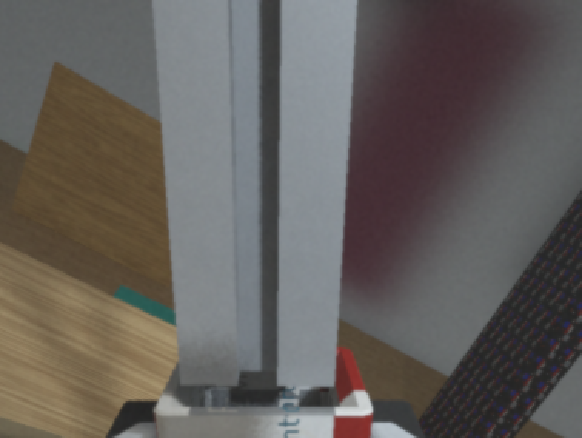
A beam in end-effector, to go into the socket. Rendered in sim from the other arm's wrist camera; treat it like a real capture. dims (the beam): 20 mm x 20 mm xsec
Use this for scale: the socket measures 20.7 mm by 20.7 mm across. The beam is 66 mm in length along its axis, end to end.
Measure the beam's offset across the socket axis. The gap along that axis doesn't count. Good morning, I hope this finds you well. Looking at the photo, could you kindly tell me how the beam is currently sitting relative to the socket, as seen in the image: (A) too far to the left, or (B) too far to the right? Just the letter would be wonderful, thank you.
A
